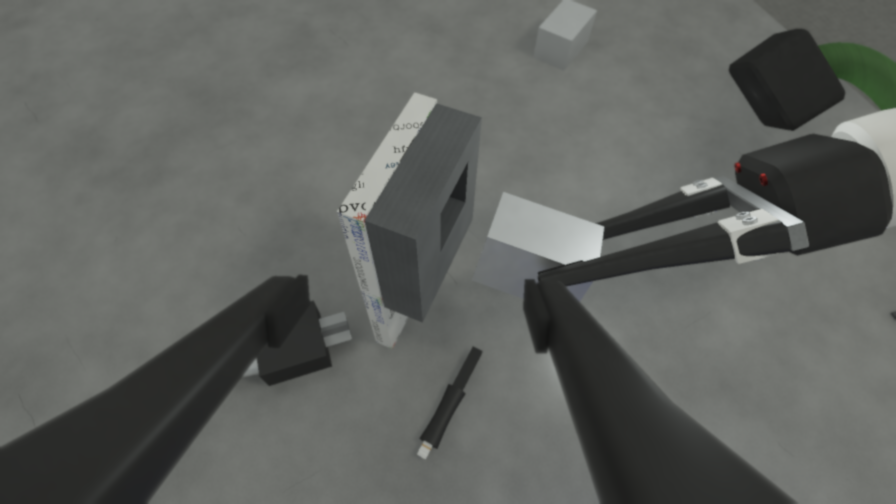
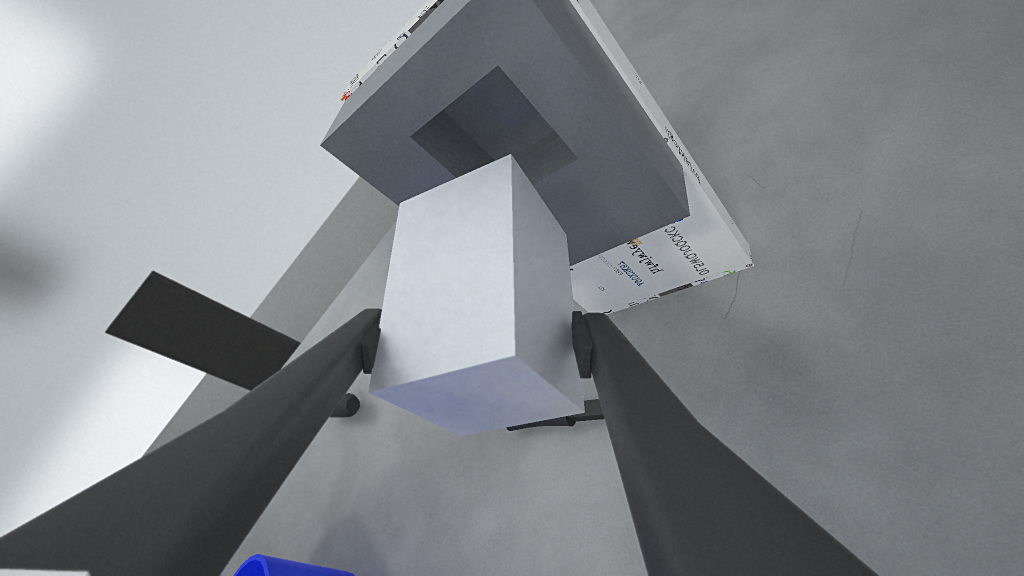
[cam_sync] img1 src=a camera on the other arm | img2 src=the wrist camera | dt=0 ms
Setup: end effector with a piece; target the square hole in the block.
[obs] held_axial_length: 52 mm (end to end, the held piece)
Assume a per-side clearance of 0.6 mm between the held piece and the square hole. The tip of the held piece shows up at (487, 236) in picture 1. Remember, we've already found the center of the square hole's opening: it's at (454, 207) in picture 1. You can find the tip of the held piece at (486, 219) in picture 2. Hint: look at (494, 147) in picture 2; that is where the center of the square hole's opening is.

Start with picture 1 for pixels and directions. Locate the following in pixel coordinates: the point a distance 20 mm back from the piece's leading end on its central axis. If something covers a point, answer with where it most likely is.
(525, 249)
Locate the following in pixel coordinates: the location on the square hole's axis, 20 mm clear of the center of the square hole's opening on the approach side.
(491, 220)
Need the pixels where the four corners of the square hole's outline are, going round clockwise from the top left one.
(468, 160), (465, 202), (440, 252), (440, 213)
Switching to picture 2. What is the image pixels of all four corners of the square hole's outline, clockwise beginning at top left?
(409, 136), (498, 65), (578, 158), (491, 209)
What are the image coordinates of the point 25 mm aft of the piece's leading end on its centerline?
(485, 295)
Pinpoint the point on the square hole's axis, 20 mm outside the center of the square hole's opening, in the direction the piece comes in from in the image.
(483, 195)
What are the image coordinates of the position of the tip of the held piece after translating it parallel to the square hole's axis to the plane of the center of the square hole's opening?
(496, 171)
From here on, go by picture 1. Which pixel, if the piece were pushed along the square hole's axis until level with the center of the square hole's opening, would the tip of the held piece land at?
(449, 222)
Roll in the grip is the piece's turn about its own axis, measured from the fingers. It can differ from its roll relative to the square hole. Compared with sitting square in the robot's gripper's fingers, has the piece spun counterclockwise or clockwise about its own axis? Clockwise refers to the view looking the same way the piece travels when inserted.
Counterclockwise
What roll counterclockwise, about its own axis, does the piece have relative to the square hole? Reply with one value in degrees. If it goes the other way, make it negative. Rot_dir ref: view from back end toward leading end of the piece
-12.6
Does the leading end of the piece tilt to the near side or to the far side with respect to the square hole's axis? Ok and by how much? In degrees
7.5° to the near side
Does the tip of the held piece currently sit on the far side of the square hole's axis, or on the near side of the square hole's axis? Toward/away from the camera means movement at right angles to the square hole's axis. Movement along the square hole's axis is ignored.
Far side
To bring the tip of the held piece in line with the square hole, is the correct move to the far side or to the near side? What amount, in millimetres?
2.9 mm to the near side
